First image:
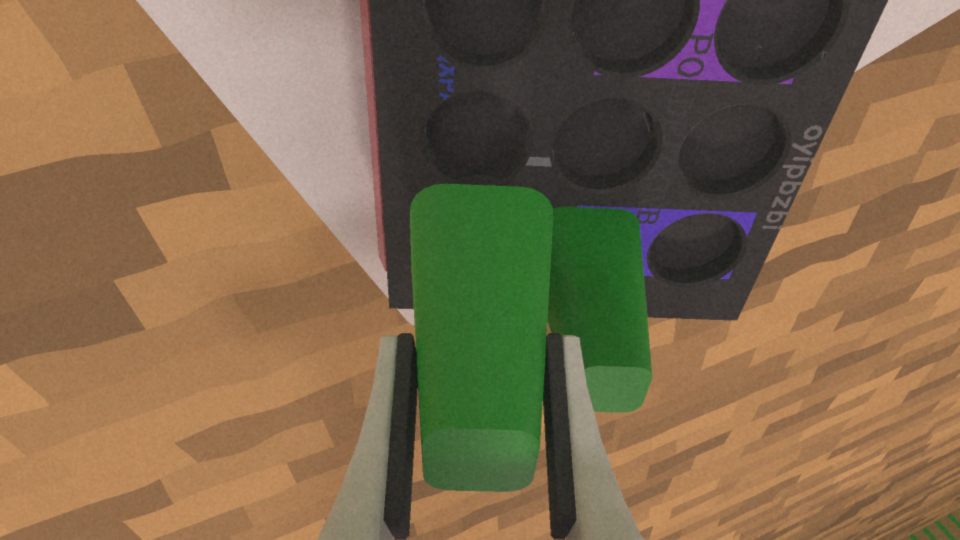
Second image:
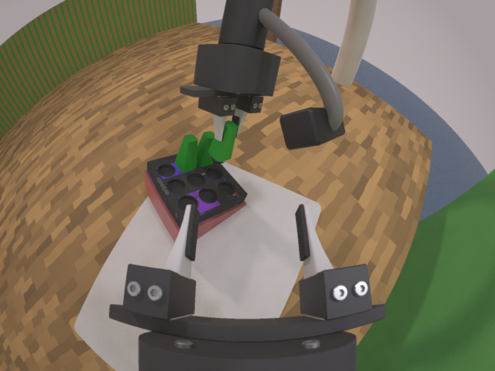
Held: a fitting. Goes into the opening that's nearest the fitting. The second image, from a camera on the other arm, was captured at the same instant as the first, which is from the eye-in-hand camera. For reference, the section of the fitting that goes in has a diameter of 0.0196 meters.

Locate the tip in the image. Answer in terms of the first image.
(479, 220)
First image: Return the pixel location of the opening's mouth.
(476, 142)
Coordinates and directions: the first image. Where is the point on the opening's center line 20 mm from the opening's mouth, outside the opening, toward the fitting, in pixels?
(476, 202)
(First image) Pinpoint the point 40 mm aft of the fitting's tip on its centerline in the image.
(479, 420)
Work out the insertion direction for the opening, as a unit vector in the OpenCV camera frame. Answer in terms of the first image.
[0.00, -0.67, 0.74]
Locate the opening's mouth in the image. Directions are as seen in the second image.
(213, 173)
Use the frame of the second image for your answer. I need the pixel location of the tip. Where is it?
(218, 158)
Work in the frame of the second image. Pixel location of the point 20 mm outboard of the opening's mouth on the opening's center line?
(217, 161)
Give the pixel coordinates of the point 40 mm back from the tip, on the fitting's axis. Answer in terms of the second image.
(228, 128)
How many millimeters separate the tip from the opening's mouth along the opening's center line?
25 mm
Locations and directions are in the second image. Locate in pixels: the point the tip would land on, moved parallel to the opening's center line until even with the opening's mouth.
(213, 173)
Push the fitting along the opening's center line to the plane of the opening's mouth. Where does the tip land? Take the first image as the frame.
(479, 143)
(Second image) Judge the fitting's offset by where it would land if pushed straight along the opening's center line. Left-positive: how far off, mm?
1 mm
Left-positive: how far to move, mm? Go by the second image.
-1 mm
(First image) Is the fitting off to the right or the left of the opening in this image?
The right
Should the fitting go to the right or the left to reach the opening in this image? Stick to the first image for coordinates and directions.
The left
